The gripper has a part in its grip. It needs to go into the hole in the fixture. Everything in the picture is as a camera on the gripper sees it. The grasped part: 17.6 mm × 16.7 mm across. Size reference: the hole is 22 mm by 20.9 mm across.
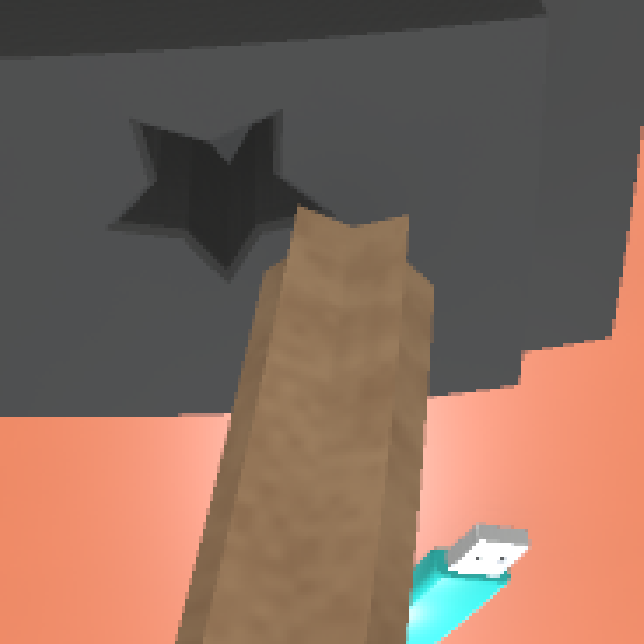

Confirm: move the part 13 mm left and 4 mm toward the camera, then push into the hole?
No. Tilt the part's rear end 10° right and 5° toward the camera, pivoting on its tip. Turn it 4° counterclockwise, as seen from its rear end. Then make that move, and push it straight in.
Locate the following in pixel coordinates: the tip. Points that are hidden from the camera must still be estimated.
(350, 261)
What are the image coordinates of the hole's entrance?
(216, 195)
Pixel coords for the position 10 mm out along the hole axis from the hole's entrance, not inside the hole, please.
(214, 258)
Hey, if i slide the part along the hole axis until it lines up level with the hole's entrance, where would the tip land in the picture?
(345, 219)
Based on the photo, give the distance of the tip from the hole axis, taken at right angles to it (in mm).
14 mm
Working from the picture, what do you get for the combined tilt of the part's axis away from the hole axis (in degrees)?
11°
